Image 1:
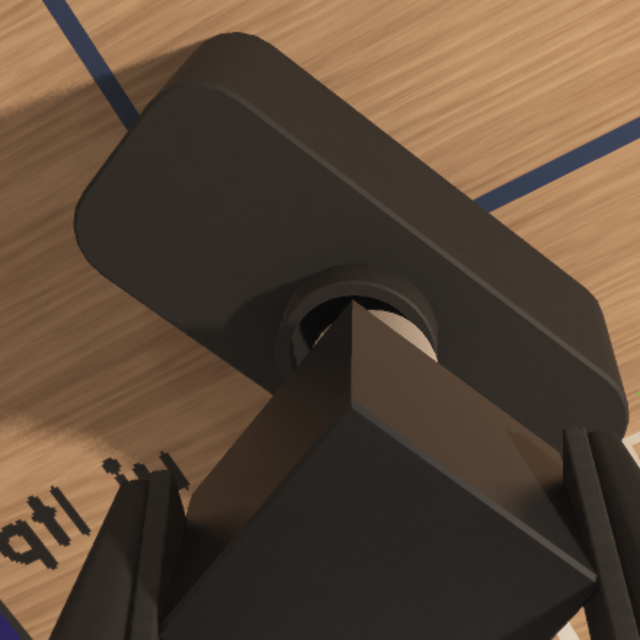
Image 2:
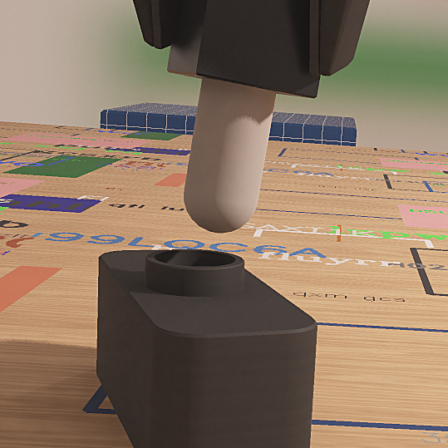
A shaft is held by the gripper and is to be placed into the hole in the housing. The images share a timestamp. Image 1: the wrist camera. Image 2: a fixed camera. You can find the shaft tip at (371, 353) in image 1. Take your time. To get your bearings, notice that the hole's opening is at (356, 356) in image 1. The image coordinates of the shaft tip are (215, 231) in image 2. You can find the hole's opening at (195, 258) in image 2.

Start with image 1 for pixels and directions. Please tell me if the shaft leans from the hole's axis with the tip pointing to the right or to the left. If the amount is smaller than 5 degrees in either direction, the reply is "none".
none

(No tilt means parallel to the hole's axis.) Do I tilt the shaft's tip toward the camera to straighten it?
Yes.

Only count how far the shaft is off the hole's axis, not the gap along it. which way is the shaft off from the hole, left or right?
right

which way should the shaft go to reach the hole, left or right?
left

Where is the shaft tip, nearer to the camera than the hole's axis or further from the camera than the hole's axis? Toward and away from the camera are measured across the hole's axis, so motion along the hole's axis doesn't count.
nearer

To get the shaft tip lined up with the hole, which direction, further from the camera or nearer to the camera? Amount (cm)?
further, 0.46 cm

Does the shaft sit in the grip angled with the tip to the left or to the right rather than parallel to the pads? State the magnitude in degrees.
0 degrees
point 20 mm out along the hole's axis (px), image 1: (346, 420)
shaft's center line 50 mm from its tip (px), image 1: (376, 516)
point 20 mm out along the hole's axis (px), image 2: (198, 183)
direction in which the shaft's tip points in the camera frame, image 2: [-0.18, 0.98, 0.11]
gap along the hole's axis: 0.70 cm
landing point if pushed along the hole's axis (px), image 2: (214, 257)
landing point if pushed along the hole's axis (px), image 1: (374, 332)

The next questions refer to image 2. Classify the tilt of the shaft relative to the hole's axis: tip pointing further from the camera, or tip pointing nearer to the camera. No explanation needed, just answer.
nearer

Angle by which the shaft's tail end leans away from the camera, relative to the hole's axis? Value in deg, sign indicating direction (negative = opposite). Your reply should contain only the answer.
3

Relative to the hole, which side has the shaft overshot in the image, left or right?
Right

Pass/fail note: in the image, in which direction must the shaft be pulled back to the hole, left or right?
Left
